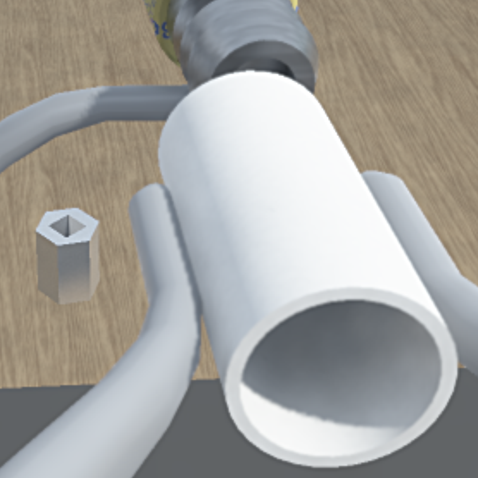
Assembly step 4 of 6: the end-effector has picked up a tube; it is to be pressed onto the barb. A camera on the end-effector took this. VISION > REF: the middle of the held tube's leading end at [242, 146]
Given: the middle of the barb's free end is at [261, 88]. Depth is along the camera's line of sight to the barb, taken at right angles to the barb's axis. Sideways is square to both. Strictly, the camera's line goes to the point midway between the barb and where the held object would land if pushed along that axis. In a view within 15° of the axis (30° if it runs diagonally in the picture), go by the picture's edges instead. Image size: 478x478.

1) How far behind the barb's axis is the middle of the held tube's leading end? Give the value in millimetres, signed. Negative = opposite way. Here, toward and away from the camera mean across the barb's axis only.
0
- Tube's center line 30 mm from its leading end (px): [314, 319]
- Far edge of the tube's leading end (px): [272, 211]
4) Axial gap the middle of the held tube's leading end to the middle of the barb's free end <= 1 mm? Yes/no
No
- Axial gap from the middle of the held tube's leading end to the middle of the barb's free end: 10 mm
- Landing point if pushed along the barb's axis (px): [225, 105]
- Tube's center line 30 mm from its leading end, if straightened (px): [314, 319]
